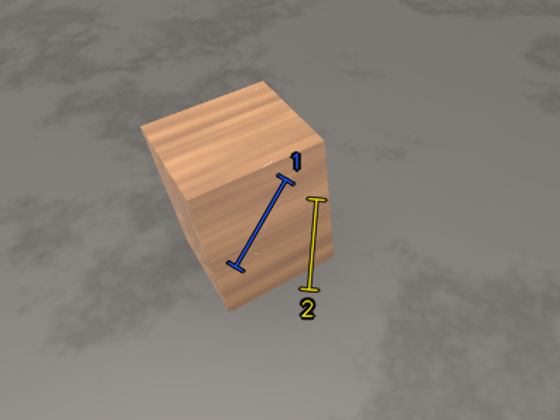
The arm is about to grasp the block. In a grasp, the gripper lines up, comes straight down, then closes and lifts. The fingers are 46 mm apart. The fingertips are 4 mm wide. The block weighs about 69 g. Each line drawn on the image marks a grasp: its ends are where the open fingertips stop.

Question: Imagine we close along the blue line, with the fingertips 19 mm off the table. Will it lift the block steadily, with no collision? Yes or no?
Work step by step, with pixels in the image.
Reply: Open fingertips: [235, 266] and [285, 179]
Way in: a finger hits the block at [272, 91].
Answer: No
